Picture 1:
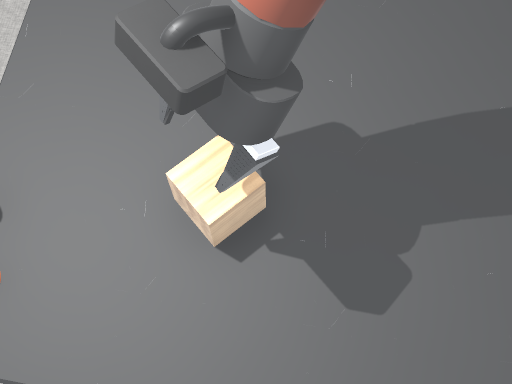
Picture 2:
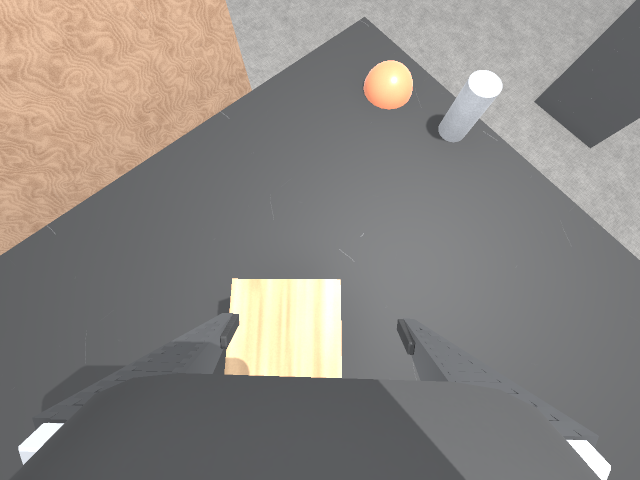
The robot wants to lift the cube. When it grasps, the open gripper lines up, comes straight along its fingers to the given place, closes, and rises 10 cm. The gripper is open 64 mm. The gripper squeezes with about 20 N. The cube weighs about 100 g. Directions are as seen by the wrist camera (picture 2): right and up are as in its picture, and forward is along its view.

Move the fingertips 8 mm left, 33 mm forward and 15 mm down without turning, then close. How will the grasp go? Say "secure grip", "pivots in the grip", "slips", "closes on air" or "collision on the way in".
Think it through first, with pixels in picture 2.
Open fingertips: (240, 330) and (363, 334)
Their height above the table: 47 mm
Way in: a finger hits the cube at (226, 347).
Answer: collision on the way in

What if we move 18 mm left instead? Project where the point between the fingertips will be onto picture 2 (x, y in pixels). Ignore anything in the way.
(272, 321)
